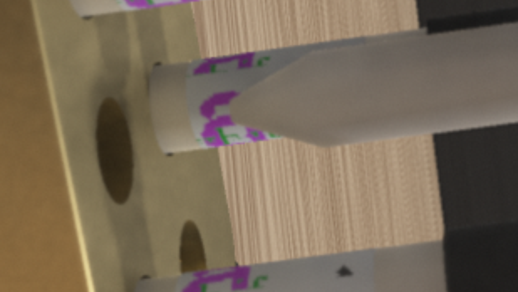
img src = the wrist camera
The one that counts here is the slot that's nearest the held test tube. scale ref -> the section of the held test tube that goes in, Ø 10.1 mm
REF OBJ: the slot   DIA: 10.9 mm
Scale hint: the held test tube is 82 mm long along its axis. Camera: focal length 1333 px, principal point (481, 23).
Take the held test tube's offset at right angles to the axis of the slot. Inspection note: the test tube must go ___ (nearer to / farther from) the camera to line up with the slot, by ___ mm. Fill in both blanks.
Nearer to, 5.7 mm
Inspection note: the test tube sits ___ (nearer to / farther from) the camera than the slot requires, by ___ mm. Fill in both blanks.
Farther from, 5.7 mm
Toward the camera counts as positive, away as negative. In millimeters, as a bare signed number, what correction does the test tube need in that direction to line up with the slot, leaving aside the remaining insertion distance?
5.7
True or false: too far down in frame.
False
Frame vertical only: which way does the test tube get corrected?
Toward the bottom
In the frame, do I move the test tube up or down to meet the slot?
down
